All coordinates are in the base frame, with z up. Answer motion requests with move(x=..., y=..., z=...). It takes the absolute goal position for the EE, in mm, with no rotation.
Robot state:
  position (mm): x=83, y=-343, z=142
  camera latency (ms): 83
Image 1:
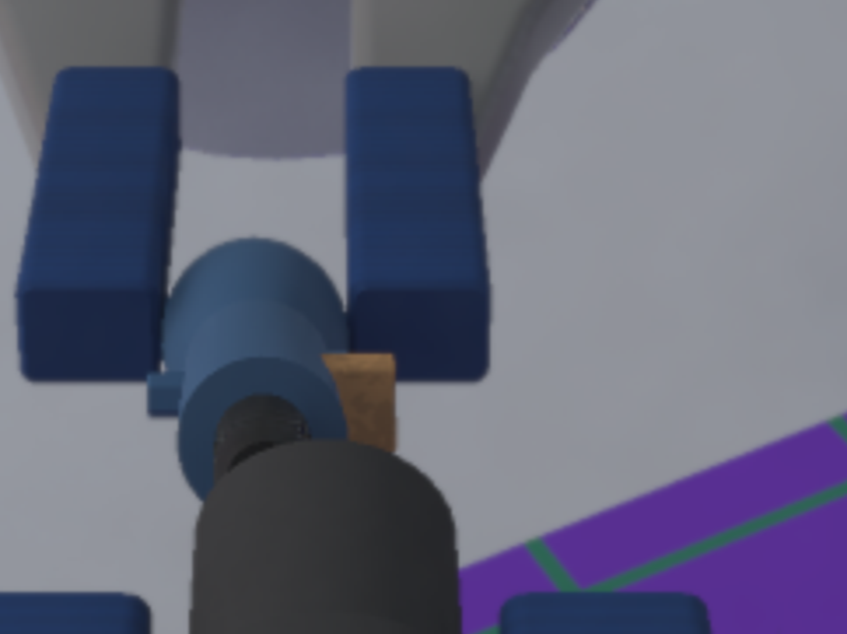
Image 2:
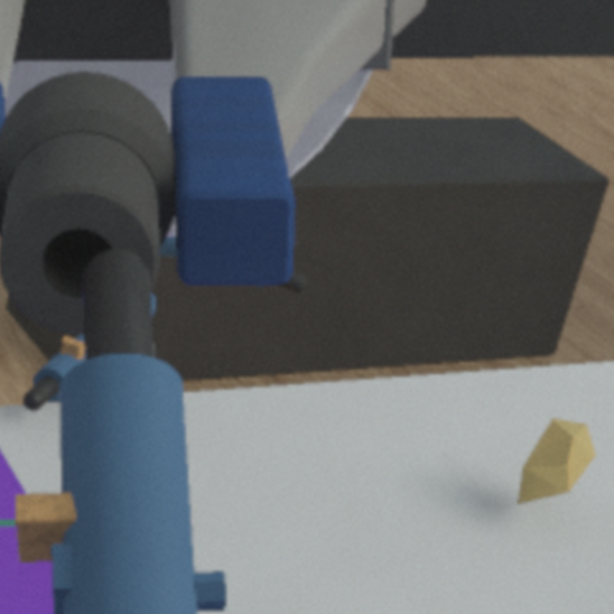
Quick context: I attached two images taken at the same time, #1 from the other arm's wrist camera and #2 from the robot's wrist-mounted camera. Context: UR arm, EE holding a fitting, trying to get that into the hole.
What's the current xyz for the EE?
x=83, y=-343, z=142
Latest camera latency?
83 ms
